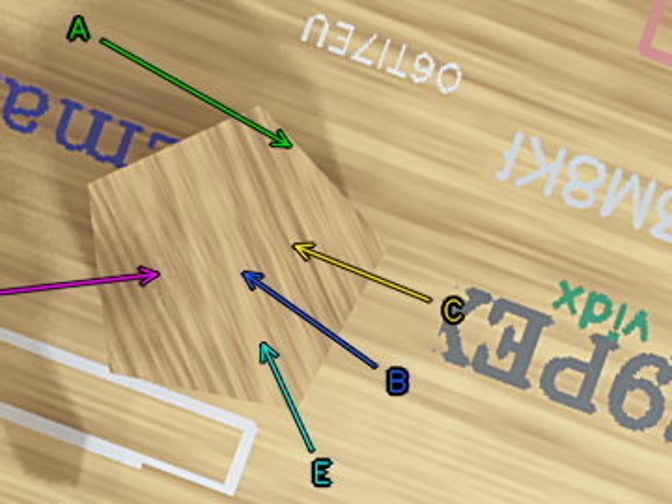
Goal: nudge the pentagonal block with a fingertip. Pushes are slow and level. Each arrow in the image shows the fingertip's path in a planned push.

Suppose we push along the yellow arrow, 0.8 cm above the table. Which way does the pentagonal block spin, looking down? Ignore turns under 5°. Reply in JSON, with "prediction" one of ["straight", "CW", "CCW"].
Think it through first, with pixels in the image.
The push goes from (429, 300) to (296, 246).
In the image, it goes mostly left.
The center of mass is at (226, 258).
The push's line passes above the center of mass.
Pushing left, above the center of mass, turns it counterclockwise.
Answer: {"prediction": "CCW"}
